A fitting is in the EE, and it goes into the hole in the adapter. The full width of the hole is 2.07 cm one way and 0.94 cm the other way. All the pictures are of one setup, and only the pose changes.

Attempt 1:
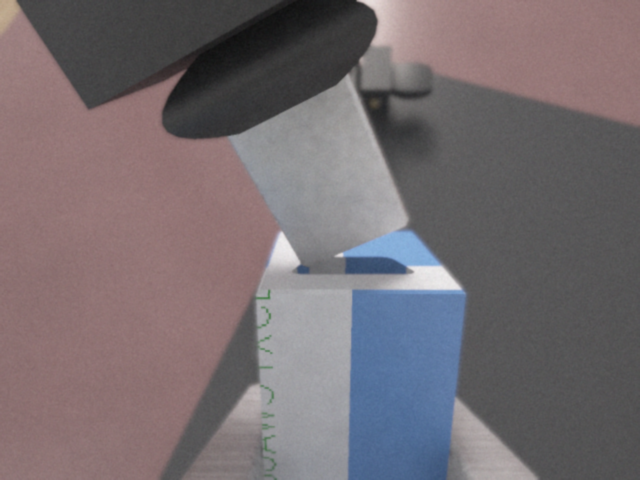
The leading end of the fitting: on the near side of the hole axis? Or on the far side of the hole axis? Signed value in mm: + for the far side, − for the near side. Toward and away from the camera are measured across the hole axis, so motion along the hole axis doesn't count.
+0.4
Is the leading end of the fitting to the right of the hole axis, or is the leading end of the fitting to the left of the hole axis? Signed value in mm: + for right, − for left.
+0.3
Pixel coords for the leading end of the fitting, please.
[353, 236]
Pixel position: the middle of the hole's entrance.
[351, 264]
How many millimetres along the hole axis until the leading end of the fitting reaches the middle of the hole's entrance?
5.1 mm

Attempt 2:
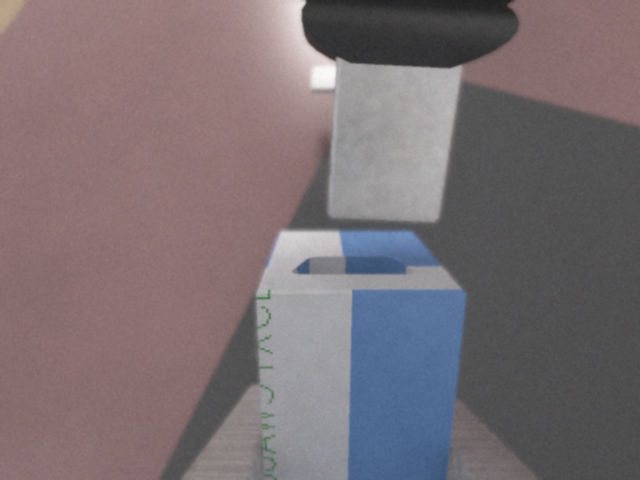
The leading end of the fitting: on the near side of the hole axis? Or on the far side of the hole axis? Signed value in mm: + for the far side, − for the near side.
+4.8
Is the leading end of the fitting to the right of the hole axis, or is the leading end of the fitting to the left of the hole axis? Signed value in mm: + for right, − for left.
+4.8
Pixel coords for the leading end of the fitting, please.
[380, 213]
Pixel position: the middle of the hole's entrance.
[351, 264]
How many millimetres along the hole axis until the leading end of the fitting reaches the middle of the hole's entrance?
8.3 mm

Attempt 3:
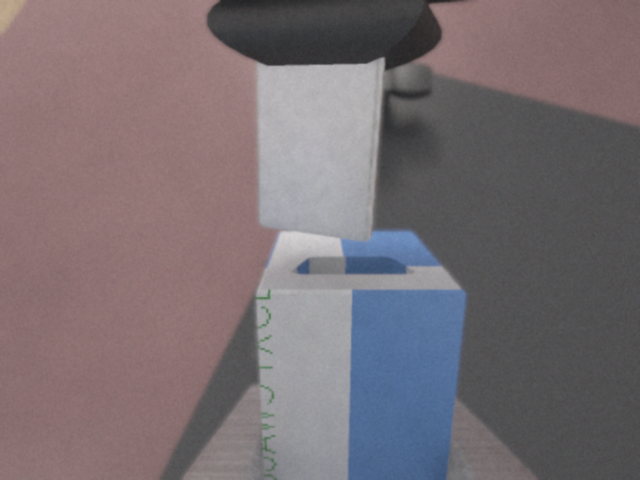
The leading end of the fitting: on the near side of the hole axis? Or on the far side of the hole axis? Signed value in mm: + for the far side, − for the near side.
-3.1
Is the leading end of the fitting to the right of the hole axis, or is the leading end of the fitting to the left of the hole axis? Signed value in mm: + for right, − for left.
-5.5
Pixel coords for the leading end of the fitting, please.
[319, 228]
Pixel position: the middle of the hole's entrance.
[351, 264]
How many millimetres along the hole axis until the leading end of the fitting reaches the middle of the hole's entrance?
7.4 mm

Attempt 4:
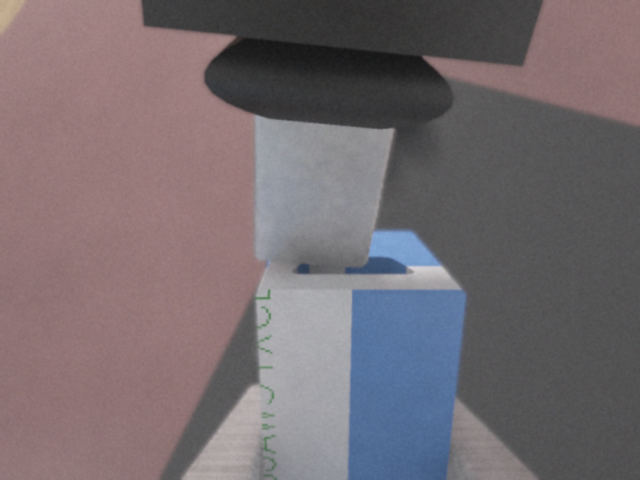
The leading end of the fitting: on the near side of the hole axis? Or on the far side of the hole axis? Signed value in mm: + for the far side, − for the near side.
+1.3
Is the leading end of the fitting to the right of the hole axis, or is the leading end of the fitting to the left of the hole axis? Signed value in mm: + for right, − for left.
-7.3
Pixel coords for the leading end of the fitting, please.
[310, 250]
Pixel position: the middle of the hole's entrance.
[351, 264]
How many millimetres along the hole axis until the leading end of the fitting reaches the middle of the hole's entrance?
2.2 mm
